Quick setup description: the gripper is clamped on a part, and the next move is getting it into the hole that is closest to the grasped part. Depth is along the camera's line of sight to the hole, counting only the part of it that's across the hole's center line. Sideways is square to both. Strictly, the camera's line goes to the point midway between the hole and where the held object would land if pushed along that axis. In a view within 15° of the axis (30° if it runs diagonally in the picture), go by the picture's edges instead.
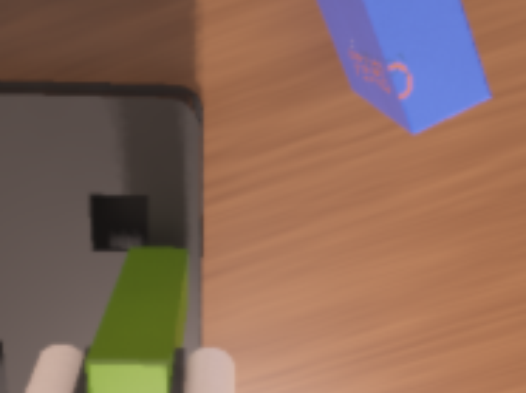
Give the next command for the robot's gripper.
Shift the part 16.4 mm left and 7.8 mm closer to the camera. Then push it straight in.
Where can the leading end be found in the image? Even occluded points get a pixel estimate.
[159, 274]
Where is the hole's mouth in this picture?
[119, 223]
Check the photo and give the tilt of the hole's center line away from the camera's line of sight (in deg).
16.9°
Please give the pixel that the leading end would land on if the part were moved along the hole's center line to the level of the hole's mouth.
[162, 265]
